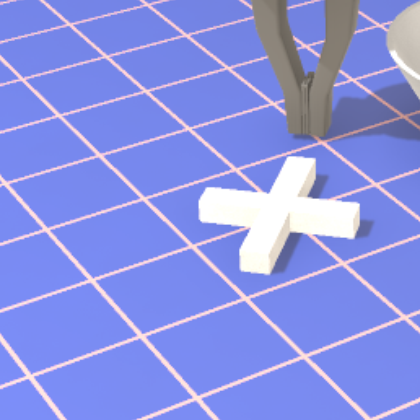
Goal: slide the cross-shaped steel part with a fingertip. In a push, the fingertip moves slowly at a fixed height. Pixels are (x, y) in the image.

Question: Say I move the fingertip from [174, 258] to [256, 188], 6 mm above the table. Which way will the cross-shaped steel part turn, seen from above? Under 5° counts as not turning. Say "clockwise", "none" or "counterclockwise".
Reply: clockwise
